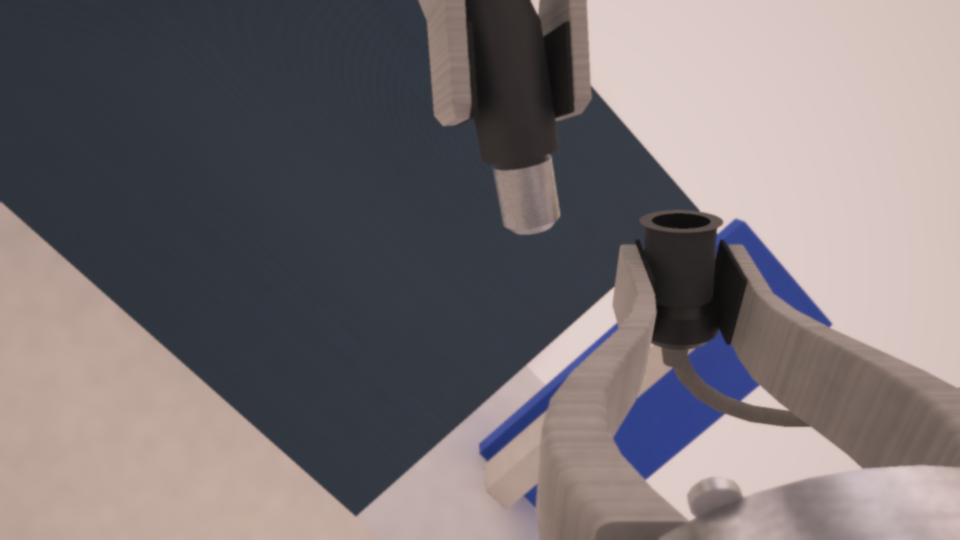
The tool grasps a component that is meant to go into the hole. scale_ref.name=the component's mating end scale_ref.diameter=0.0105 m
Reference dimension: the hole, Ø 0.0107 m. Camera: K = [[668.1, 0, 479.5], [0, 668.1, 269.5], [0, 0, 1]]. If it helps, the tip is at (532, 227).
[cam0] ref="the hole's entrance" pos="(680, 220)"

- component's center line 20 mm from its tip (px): (514, 118)
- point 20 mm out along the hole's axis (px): (685, 113)
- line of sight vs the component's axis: 71°
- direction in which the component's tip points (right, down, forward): [0.19, 0.91, 0.36]
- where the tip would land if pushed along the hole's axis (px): (533, 235)
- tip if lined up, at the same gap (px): (681, 213)

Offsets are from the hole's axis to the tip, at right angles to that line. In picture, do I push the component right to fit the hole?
Yes

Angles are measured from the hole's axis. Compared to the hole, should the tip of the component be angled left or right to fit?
Left.

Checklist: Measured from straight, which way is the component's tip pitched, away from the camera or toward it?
The tip is pitched 3° away from the camera.

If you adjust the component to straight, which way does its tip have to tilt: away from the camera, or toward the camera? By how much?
Toward the camera, 3 degrees

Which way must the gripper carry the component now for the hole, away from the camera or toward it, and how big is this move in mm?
Away from the camera, 8.9 mm.

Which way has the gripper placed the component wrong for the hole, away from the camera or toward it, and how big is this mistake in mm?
Toward the camera, 8.9 mm.
